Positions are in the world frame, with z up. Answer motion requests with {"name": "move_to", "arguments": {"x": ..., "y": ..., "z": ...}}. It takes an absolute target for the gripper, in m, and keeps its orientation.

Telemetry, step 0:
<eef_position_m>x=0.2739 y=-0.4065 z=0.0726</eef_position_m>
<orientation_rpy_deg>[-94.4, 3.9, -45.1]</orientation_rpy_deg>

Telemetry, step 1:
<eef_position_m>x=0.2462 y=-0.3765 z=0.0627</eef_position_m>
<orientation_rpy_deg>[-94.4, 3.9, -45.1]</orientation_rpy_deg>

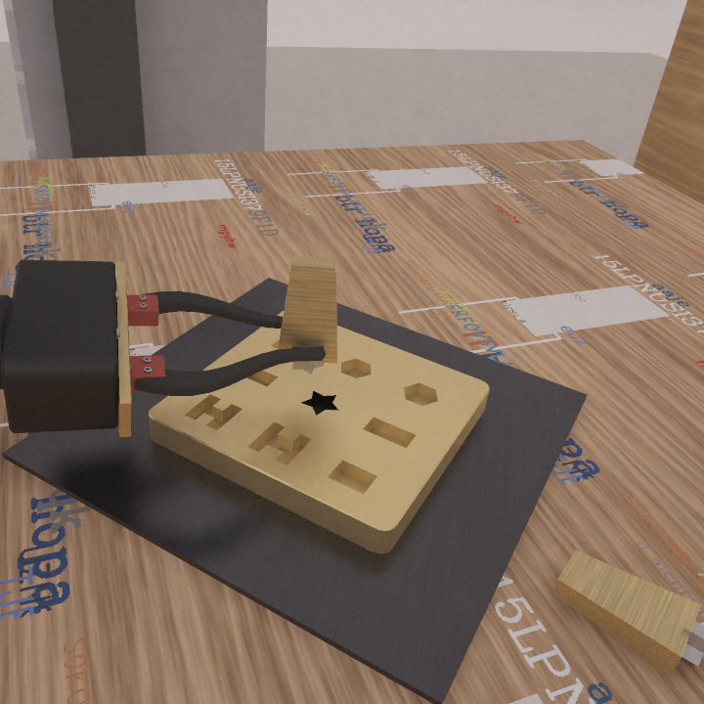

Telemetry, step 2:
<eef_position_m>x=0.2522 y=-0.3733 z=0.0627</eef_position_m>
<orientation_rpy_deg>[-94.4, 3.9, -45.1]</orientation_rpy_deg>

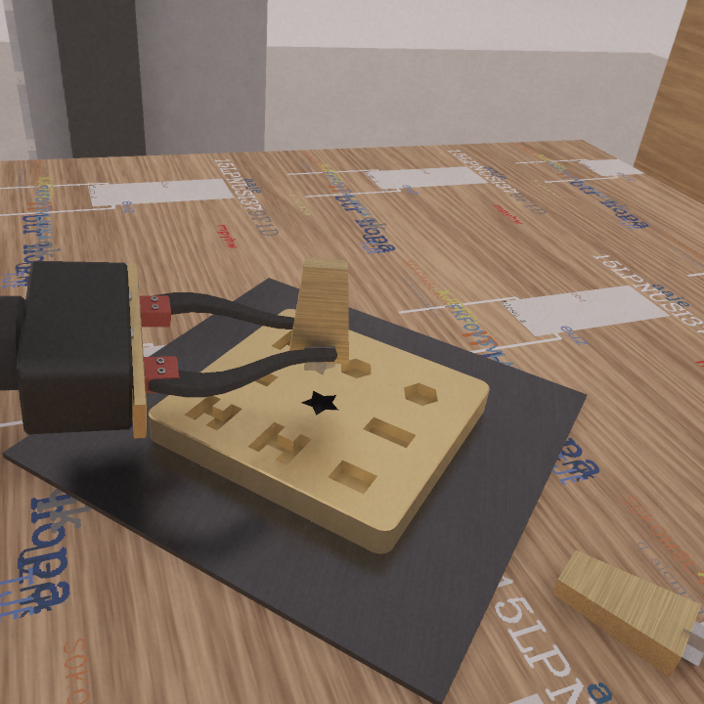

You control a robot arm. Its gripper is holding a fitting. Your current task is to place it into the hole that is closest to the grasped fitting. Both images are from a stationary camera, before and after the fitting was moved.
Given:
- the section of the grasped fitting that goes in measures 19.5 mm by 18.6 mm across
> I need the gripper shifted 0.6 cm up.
{"name": "move_to", "arguments": {"x": 0.2522, "y": -0.3733, "z": 0.0687}}
